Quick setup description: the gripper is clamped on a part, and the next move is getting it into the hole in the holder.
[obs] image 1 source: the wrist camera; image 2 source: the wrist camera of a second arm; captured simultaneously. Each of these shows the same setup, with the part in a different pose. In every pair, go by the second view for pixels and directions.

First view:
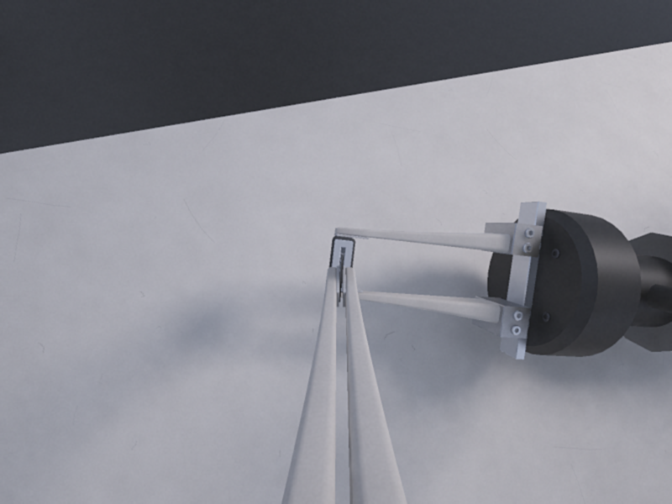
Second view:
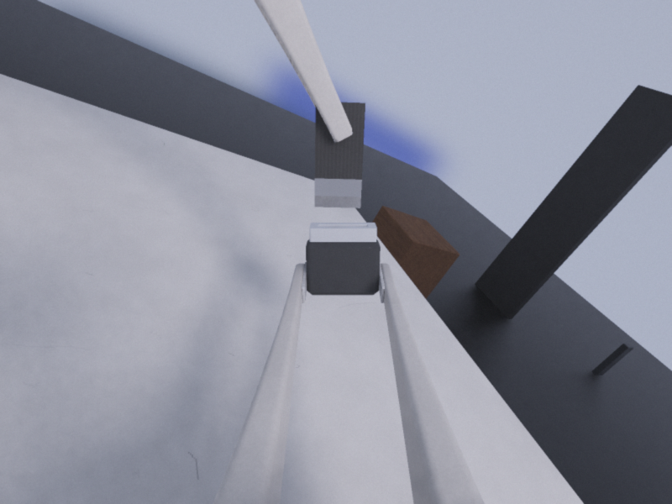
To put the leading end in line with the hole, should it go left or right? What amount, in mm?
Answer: 2.0 mm right

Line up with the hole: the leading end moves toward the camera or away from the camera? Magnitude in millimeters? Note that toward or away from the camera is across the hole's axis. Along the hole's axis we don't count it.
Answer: 0.2 mm toward
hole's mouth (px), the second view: [342, 225]
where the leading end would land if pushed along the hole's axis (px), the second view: [337, 225]

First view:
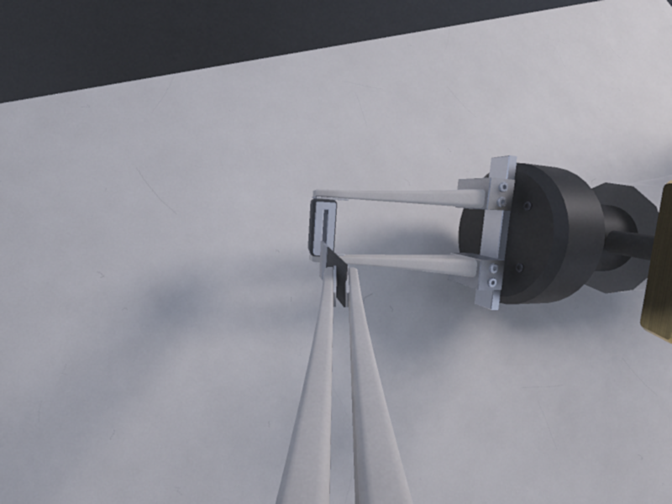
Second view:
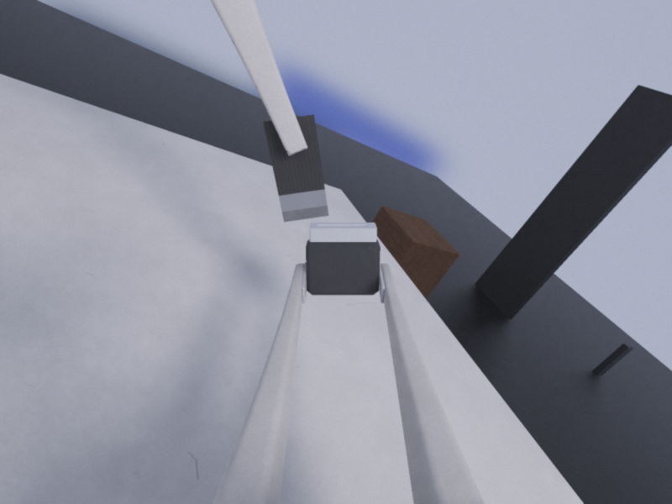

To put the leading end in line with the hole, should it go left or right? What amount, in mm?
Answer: 13.1 mm right

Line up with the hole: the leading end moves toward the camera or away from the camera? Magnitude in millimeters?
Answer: 1.6 mm toward
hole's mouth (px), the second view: [342, 225]
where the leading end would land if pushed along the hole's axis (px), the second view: [306, 224]
